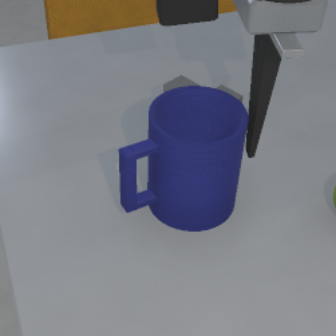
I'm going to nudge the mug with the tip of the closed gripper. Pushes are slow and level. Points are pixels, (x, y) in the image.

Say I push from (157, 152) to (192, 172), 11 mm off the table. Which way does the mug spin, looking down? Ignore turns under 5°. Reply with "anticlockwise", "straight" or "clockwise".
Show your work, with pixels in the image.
In the image, it goes mostly right.
The center of mass is at (187, 167). Projected to the push's height, it's at (185, 192).
The push's line passes above the center of mass.
Pushing right, above the center of mass, turns it clockwise.
Answer: clockwise
